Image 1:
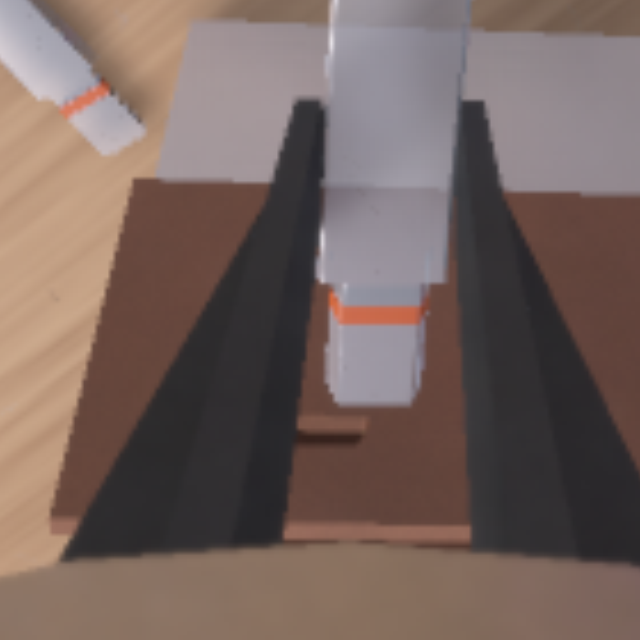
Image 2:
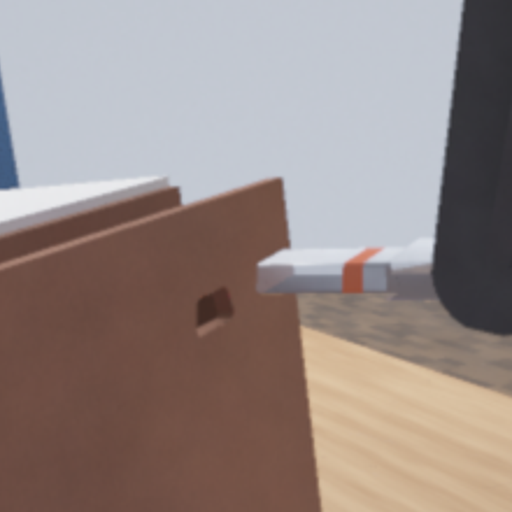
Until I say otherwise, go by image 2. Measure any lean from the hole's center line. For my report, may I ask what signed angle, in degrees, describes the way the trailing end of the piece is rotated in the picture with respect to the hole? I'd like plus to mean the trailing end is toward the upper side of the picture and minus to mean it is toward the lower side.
-2°

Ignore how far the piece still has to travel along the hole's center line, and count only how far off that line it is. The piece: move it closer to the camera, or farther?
Farther

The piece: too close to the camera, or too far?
Too close

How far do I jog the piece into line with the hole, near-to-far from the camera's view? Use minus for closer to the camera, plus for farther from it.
+7 mm

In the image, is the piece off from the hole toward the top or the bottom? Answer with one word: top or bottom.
top

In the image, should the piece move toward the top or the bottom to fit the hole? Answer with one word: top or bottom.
bottom

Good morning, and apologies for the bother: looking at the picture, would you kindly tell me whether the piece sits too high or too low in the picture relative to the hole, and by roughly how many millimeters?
Too high, by 5 mm
